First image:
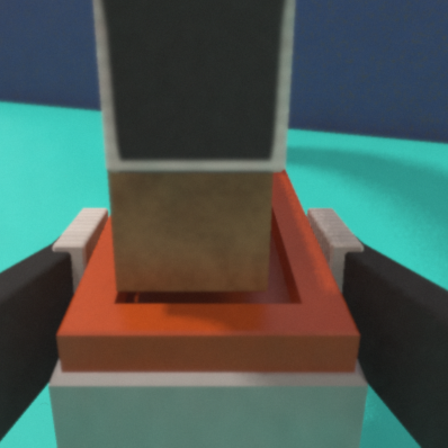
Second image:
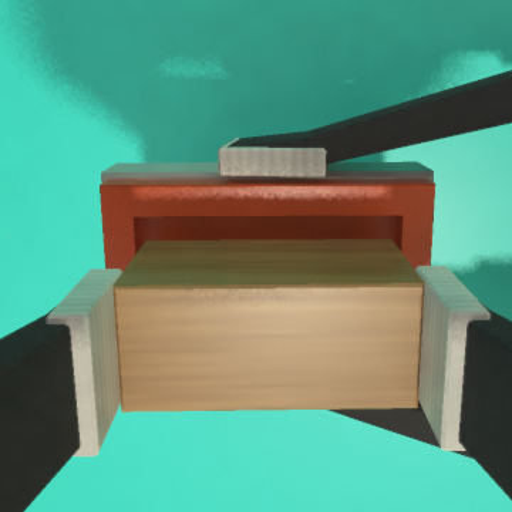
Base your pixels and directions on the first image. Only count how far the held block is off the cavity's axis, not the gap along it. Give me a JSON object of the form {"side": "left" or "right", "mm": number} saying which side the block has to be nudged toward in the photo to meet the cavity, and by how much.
{"side": "right", "mm": 2}

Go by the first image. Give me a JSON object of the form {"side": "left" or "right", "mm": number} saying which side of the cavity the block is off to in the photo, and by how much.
{"side": "left", "mm": 2}
